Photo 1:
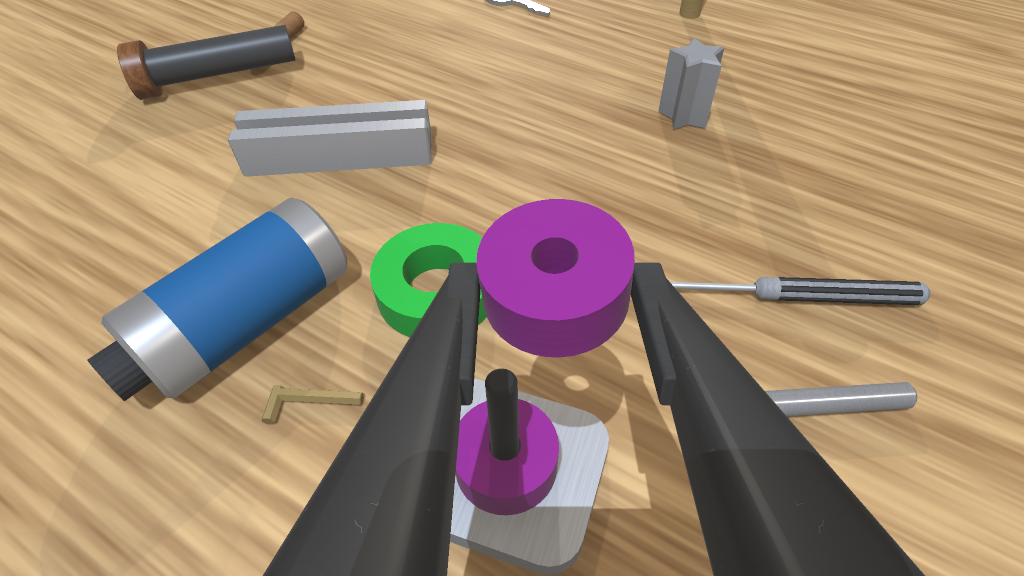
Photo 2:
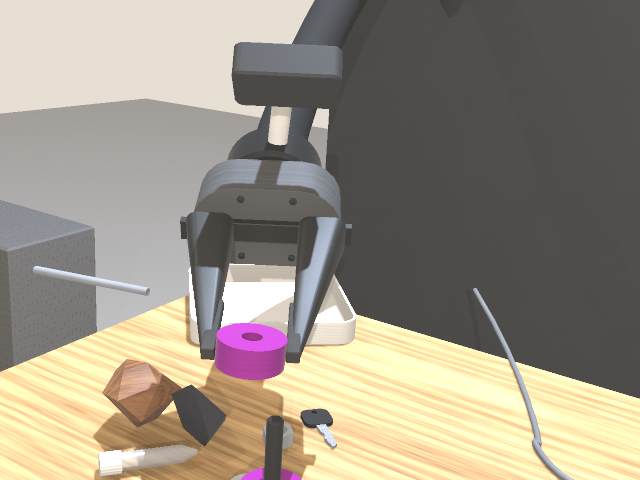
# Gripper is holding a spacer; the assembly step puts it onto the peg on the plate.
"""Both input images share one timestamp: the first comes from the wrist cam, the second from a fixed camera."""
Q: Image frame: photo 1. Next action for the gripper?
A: Tilt the spacer's top 3° right, pivoting on its leading end. Move the spacer 15.3 mm left and 4.9 mm to the near side. Then push it straight on.
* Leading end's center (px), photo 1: (555, 295)
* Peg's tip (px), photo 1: (501, 380)
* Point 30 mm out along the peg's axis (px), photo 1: (497, 321)
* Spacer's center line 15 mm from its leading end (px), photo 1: (554, 258)
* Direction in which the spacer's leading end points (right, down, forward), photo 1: [0.07, 0.60, 0.79]
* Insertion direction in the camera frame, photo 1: [0.02, 0.63, 0.78]
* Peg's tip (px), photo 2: (275, 418)
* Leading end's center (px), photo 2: (249, 364)
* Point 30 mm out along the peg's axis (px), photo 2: (277, 370)
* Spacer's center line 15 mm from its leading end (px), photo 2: (252, 338)
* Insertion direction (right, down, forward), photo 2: [-0.06, 0.95, 0.30]
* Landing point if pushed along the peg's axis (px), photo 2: (247, 421)
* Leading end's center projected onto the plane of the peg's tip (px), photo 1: (551, 366)
